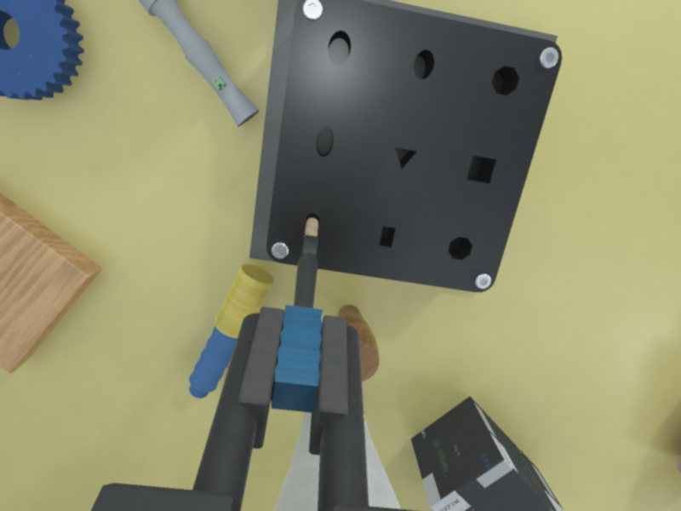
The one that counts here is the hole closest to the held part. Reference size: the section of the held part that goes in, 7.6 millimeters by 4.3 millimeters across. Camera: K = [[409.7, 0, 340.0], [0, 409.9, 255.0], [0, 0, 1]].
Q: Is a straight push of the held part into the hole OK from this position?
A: No. Tilt the held part's tail end 15.7° up in the image, pivoting on its tip. Then push it straight in.
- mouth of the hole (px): [311, 224]
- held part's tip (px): [311, 226]
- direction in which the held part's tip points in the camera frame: [-0.01, -0.55, 0.84]
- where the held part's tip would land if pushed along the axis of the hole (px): [311, 225]
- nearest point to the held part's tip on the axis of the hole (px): [311, 226]
